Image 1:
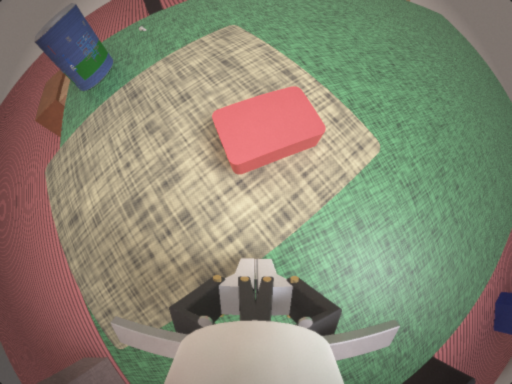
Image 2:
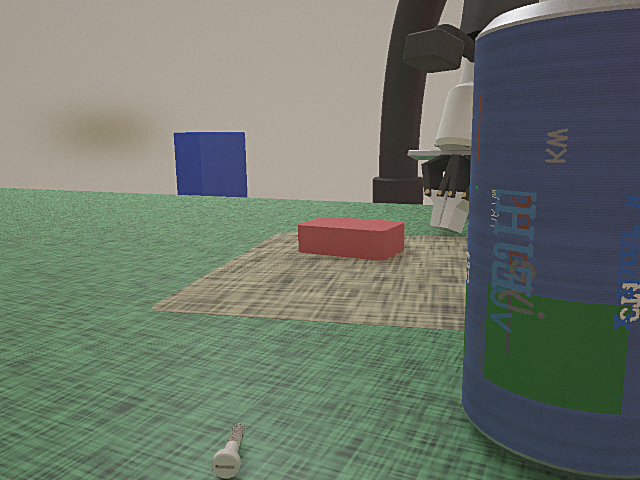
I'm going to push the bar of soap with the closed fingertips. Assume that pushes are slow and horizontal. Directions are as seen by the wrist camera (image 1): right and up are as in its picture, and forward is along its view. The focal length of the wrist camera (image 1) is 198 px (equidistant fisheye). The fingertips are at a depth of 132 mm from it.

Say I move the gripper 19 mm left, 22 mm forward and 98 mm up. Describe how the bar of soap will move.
It slides, and turns clockwise by about 35° (seen from above).
